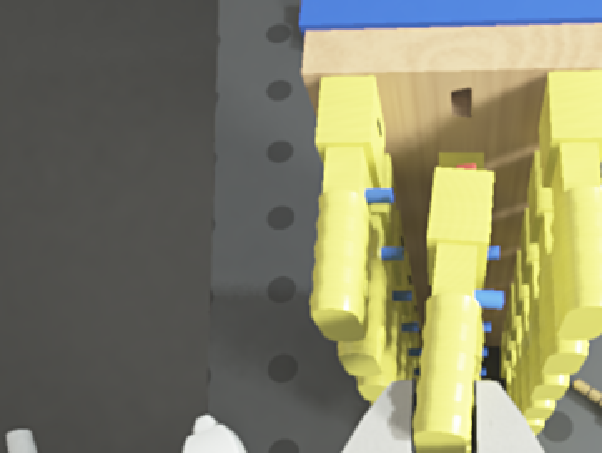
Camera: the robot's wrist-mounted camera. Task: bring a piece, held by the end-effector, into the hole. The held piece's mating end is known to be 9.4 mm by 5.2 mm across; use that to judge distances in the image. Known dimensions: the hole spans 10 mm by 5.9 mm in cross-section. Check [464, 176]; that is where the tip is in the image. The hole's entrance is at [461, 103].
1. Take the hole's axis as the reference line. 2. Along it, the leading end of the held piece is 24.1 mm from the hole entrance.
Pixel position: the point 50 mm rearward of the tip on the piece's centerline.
[448, 354]
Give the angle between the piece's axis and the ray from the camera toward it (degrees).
46 deg
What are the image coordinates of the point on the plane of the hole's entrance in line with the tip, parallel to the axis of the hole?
[464, 99]
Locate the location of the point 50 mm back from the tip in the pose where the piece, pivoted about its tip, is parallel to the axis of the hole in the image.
[465, 363]
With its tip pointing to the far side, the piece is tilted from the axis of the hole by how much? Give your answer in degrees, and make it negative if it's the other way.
6
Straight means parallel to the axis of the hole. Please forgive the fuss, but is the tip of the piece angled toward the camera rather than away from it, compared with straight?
No
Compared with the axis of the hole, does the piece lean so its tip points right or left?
Right
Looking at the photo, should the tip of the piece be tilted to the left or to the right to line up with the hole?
To the left.
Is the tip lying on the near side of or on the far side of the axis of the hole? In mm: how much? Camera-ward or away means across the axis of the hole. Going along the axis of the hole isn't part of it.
Near side, 1.2 mm
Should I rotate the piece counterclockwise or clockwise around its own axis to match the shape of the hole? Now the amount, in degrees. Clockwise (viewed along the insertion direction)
Counterclockwise, 2 deg
